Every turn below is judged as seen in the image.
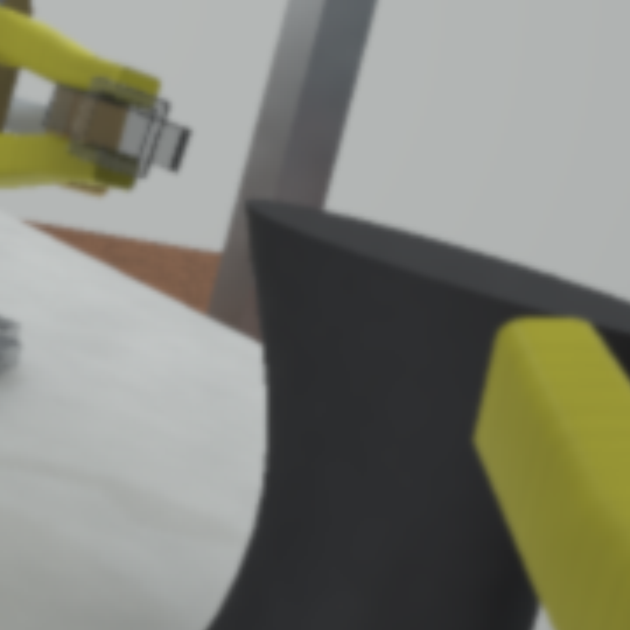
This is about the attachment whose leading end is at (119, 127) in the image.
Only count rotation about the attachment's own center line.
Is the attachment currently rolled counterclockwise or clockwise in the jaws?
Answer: clockwise

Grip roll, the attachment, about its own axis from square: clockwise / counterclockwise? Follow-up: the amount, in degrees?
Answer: 4 deg clockwise
